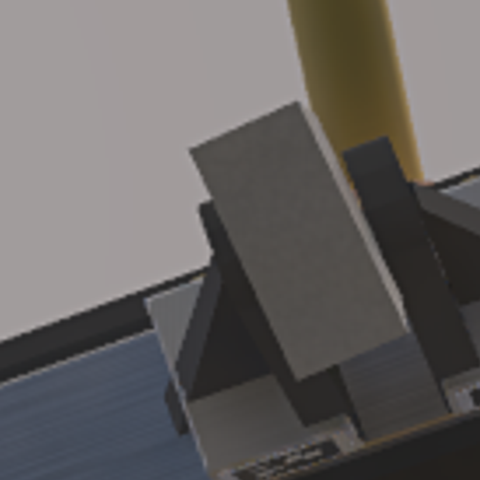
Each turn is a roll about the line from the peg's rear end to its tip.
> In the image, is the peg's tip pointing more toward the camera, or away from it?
toward
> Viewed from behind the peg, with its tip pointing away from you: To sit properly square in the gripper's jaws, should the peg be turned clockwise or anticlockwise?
anticlockwise
